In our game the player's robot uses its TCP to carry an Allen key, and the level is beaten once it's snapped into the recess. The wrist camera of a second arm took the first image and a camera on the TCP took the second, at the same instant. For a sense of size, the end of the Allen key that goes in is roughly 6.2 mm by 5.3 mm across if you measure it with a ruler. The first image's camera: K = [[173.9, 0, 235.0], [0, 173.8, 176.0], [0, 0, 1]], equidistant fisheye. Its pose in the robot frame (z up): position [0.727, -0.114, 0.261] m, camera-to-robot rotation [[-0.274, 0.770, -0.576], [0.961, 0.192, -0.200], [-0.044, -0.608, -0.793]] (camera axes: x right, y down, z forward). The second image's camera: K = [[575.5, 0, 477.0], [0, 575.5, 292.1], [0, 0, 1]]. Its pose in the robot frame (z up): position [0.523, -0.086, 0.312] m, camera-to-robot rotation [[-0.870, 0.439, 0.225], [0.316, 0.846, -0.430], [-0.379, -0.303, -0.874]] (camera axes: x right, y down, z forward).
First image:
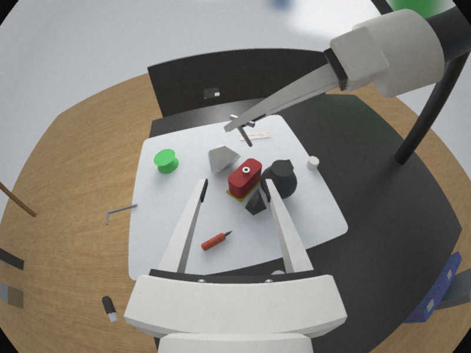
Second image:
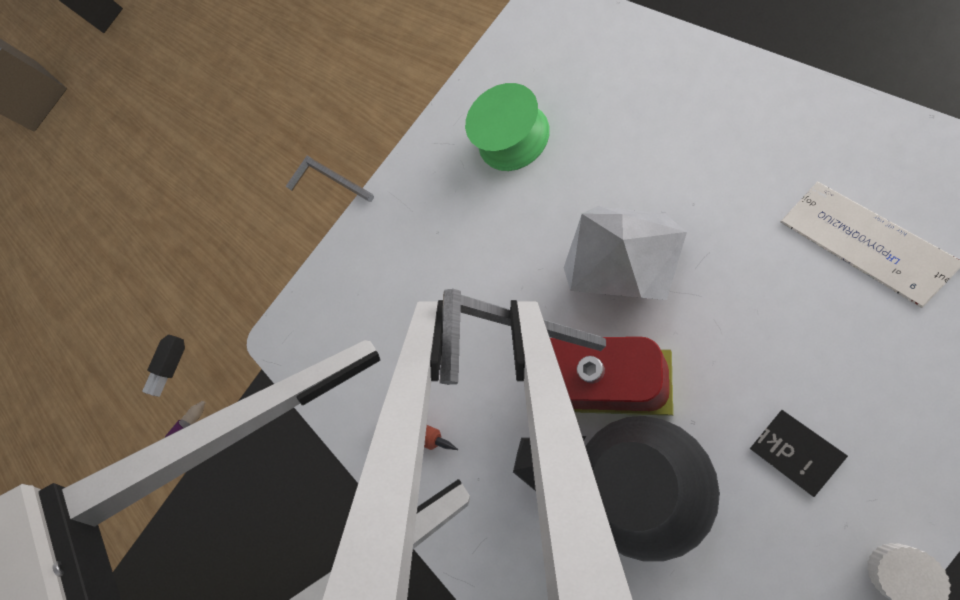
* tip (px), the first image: [250, 145]
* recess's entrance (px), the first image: [246, 169]
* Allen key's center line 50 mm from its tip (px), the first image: [240, 128]
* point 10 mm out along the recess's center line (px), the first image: [246, 165]
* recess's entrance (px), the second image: [589, 368]
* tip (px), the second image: [601, 343]
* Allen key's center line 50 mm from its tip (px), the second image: [508, 317]
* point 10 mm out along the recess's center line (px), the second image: [584, 364]
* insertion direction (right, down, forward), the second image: [0.38, 0.30, 0.87]
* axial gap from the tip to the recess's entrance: 42 mm
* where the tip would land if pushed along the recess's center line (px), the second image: [618, 364]
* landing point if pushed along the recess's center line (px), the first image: [250, 164]
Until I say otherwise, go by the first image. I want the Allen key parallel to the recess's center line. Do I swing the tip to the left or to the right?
left
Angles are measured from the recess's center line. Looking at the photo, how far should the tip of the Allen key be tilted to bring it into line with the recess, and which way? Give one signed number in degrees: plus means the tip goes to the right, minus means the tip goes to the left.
-15°
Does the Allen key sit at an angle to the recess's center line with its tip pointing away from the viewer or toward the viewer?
away
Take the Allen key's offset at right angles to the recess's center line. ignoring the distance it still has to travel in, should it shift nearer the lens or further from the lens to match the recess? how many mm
nearer the lens, 12 mm
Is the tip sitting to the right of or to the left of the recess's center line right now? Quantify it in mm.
right, 6 mm
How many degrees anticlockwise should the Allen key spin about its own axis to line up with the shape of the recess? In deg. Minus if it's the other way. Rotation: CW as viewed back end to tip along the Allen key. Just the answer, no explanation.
-4
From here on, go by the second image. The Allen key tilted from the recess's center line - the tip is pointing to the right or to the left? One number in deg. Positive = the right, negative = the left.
27
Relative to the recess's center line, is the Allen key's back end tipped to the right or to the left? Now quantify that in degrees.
left, 27 degrees
